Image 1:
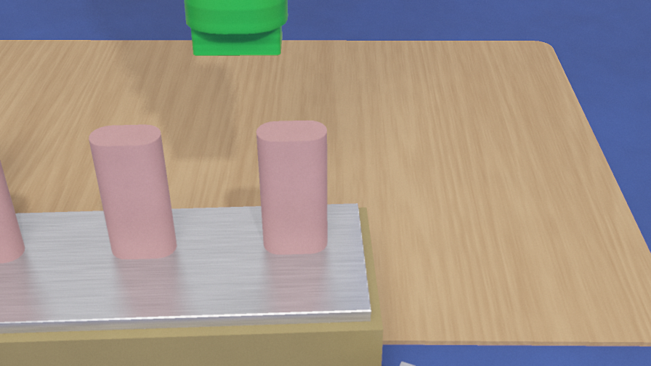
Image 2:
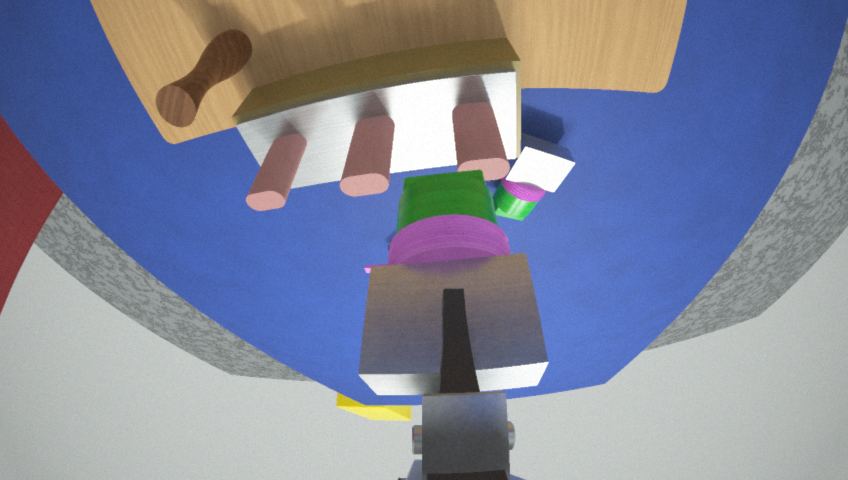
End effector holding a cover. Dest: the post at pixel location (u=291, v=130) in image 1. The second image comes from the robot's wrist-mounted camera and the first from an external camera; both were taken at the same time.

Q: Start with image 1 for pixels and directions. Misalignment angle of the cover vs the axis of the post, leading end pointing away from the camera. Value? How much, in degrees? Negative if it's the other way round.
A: -5
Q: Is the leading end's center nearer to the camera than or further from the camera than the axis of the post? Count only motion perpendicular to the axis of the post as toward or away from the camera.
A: further
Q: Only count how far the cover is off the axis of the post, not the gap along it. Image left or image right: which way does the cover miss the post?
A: Image left
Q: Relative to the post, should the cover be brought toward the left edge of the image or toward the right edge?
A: It should be brought toward the right edge.
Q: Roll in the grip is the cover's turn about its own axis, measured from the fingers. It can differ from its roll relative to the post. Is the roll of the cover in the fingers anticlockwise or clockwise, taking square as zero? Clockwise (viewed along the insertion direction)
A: anticlockwise
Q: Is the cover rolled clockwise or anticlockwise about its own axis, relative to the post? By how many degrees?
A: 1° clockwise
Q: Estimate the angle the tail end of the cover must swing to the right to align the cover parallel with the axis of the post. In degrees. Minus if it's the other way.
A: -1
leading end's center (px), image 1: (238, 46)
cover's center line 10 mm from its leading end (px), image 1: (237, 19)
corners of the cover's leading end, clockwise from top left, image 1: (198, 36), (282, 36), (280, 55), (192, 56)
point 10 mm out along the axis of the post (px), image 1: (290, 106)
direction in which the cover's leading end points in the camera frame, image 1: [0.00, 0.86, 0.51]
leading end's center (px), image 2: (445, 191)
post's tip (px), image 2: (483, 170)
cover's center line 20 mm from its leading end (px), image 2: (447, 227)
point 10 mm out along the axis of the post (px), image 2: (486, 184)
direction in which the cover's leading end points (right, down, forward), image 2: [0.01, -0.73, 0.68]
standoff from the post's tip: 0.0268 m
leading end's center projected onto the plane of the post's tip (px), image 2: (442, 150)
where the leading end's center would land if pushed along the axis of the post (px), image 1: (243, 110)
